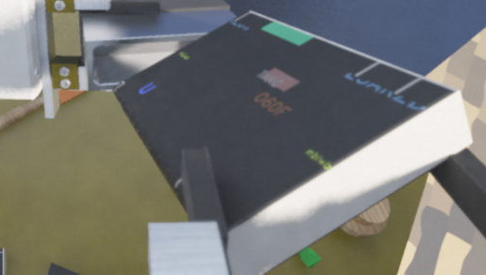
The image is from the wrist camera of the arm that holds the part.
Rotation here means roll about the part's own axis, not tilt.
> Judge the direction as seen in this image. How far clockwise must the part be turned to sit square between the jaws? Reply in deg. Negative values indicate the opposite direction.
25.4

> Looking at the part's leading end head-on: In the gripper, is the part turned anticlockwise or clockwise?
clockwise

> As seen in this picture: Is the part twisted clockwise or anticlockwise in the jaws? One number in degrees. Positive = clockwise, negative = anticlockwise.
-25.4

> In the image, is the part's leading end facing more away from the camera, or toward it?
away
